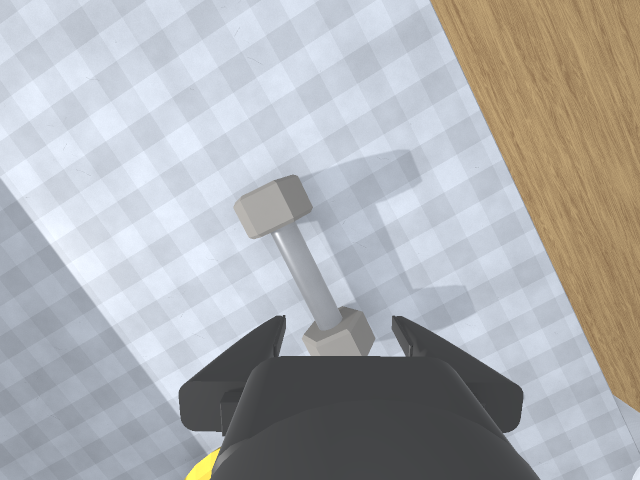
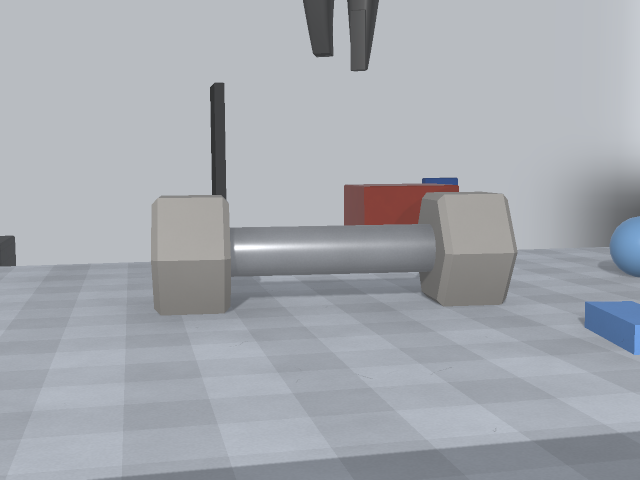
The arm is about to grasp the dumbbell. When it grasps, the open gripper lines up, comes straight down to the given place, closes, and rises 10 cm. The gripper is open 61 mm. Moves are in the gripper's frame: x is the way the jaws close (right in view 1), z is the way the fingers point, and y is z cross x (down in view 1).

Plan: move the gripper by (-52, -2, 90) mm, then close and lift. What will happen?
A finger hits the dumbbell on the way in.

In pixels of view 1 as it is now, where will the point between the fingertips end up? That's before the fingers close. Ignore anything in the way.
(274, 274)

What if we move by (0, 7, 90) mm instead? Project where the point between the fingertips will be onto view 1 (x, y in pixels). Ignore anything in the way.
(332, 284)

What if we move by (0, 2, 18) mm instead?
(337, 311)

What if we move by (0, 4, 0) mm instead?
(338, 328)
